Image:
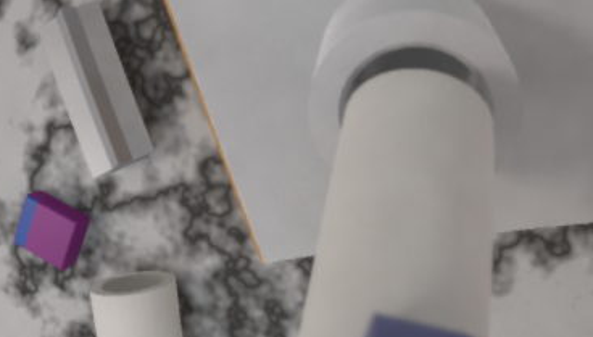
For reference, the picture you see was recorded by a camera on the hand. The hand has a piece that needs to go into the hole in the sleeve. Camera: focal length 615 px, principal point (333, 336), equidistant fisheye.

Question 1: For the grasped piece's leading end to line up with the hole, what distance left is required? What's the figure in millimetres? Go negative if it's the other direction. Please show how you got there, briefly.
Leading end at (418, 125), hole at (416, 114)
Gap along the axis ≈ 7.3 mm
Pushed straight in, it lands at (416, 108)
Its miss has a component of 1.0 px right
Scale that way ≈ 5.34 px/mm
Offset = 1.0 / 5.34 = 0.2 mm
=> 0.2
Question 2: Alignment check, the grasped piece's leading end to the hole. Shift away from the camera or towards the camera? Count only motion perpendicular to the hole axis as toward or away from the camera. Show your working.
Leading end at (418, 125), hole at (416, 114)
Gap along the axis ≈ 7.3 mm
Pushed straight in, it lands at (416, 108)
Its miss has a component of 5.9 px towards the camera
Scale that way ≈ 4.76 px/mm
Offset = 5.9 / 4.76 = 1.2 mm
=> Away
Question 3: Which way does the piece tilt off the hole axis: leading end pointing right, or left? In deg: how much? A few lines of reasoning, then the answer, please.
Leading end at (418, 125)
30 mm back along its center line: (403, 267)
If it were straight, that would be at (428, 223)
The difference has a component of 30.6 px left
At about 6.98 px/mm, that's 30.6 / 6.98 = 4.4 mm
Its tail end leans asin(4.4 / 30) = 8° that way, so its leading end points right
=> 8 degrees right
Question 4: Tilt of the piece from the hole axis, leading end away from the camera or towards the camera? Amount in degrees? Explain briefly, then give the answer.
Leading end at (418, 125)
30 mm back along its center line: (403, 267)
If it were straight, that would be at (428, 223)
The difference has a component of 49.6 px away from the camera
At about 5.55 px/mm, that's 49.6 / 5.55 = 8.9 mm
Its tail end leans asin(8.9 / 30) = 17° that way, so its leading end points towards the camera
=> 17 degrees towards
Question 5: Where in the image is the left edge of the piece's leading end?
(346, 126)
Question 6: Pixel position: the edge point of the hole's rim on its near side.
(408, 49)
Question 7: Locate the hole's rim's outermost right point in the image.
(487, 109)
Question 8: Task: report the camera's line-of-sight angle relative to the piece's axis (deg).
45
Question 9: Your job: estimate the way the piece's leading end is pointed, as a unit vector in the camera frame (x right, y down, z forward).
[0.15, -0.89, 0.42]
